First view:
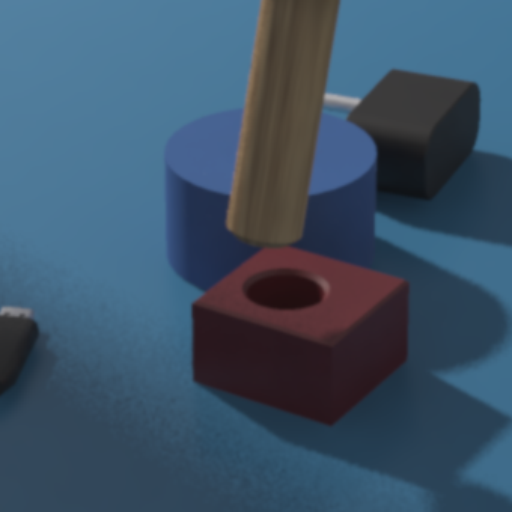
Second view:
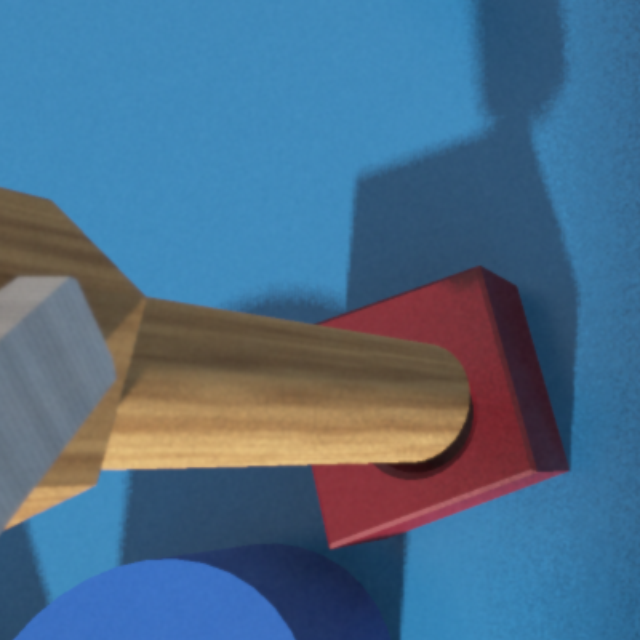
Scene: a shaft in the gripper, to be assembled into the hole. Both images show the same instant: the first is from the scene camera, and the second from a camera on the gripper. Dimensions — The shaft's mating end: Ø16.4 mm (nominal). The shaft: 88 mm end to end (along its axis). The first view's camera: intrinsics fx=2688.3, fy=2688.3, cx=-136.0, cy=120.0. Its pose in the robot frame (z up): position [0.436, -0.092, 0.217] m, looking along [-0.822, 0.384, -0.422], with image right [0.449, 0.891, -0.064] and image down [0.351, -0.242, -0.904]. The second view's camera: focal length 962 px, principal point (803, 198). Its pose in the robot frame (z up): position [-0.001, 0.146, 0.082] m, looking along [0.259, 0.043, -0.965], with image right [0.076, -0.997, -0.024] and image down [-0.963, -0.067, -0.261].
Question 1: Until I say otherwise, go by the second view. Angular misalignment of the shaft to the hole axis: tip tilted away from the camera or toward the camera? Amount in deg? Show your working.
If it were straight, the shaft would be seen about 23° from end-on
It's seen about 34° from end-on
Its tail end leans 34 - 23 = 11° away from the camera, so its tip points toward the camera
Answer: 11° toward

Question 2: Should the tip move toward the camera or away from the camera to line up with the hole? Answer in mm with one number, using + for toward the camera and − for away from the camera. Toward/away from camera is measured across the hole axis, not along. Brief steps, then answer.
The second view: tip at (426, 402), hole at (417, 417)
The first view: tip at (262, 237), hole at (285, 288)
Let g be the gap along the axis, d the offset away from the second view's camera, and s the offset downward in the second view
s ≈ -2.3 mm
In the second view it looks -0.7 mm out along the axis: 0.39 g + 0.92 d + 0.02 s = -0.7
In the first view it looks 11.0 mm out along the axis: 0.88 g + 0.26 d + 0.41 s = 11.0
Solving: g = 15.8 mm, d = -7.4 mm
Answer: -7.4

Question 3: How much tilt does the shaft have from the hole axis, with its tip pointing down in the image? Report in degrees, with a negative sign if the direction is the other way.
-2

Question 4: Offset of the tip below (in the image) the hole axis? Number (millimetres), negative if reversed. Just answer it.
-2.3
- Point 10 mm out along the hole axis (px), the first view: (285, 249)
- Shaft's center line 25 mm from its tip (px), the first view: (280, 129)
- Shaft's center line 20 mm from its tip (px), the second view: (330, 395)
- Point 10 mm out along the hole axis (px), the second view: (390, 414)
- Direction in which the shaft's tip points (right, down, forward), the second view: [0.22, 0.24, 0.94]
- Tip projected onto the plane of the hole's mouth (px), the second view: (465, 407)
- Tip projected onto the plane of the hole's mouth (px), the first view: (262, 301)
